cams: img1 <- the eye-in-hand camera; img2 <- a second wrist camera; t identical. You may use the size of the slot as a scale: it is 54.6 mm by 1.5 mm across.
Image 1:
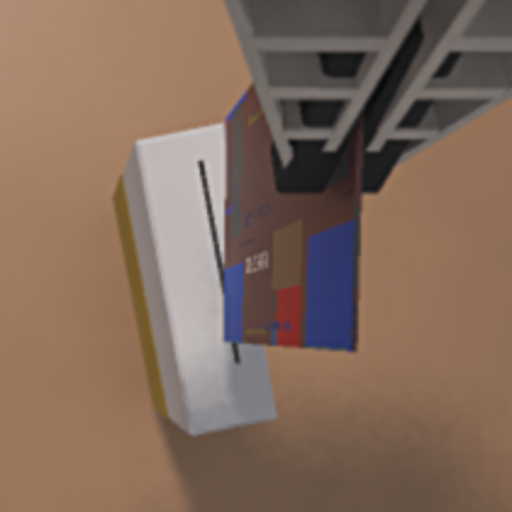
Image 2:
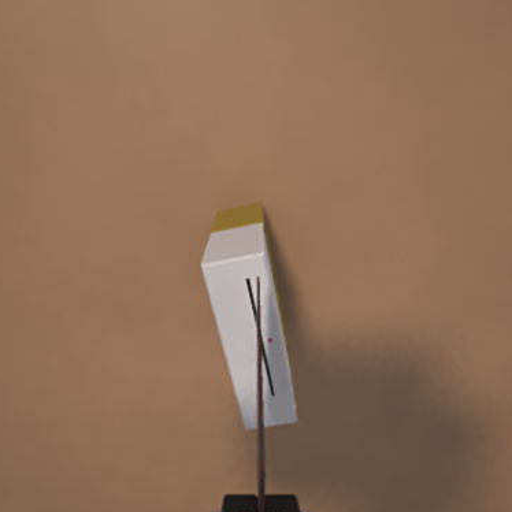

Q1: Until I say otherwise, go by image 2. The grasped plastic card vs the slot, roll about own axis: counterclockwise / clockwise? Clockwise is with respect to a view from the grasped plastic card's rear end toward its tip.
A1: clockwise

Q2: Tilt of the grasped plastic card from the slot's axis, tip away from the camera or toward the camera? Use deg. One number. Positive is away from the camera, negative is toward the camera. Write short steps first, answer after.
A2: If it were straight, the grasped plastic card would be seen about 30° from end-on
It's seen about 30° from end-on
Its rear end leans 30 - 30 = 0°
Final answer: 0

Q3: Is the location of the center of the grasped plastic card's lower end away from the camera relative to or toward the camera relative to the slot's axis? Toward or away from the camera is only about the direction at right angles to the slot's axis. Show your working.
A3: Image 2: tip at (257, 346), slot at (261, 341)
Image 1: tip at (226, 231), slot at (219, 263)
Let g be the gap along the axis, d the offset away from image 2's camera, and s the offset to the right in image 2
s ≈ -1.4 mm
In image 2 it looks 1.8 mm out along the axis: 0.49 g + 0.87 d + 0.01 s = 1.8
In image 1 it looks -6.4 mm across the axis (down is positive): 0.93 d + 0.38 s = -6.4
Solving: g = 14.9 mm, d = -6.3 mm
Final answer: toward
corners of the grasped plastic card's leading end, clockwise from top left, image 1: (225, 124), (229, 124), (226, 336), (222, 336)
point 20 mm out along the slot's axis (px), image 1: (236, 255)
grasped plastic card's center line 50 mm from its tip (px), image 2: (259, 443)
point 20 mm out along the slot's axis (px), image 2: (262, 368)
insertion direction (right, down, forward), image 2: [0.00, -0.46, 0.89]
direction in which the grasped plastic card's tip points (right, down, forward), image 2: [0.00, -0.46, 0.89]
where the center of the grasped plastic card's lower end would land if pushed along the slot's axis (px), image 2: (257, 327)
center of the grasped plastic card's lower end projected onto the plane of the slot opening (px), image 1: (214, 239)

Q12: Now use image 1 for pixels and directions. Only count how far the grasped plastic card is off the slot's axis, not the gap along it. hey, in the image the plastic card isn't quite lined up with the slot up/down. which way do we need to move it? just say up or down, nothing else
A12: down

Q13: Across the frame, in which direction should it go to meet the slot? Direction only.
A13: right
